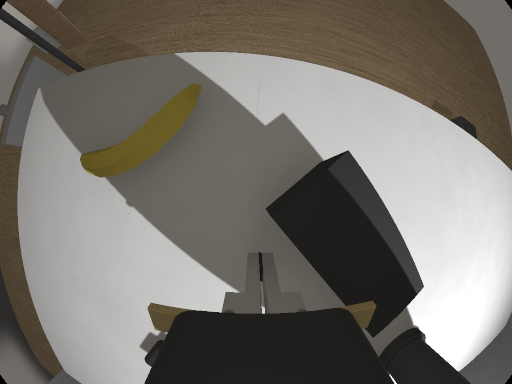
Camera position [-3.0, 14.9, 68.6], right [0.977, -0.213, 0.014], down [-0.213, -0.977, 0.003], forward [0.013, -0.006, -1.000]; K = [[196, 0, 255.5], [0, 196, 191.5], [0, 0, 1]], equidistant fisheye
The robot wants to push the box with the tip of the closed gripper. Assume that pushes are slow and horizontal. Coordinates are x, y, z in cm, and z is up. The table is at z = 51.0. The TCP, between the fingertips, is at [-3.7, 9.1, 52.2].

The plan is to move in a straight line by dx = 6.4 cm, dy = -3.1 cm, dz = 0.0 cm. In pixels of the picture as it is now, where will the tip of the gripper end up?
[332, 270]

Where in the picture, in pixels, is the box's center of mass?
[352, 252]

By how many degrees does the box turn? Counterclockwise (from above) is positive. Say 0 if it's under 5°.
13

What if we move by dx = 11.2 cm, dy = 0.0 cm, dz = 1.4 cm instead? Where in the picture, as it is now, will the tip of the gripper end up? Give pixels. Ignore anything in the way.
[380, 229]
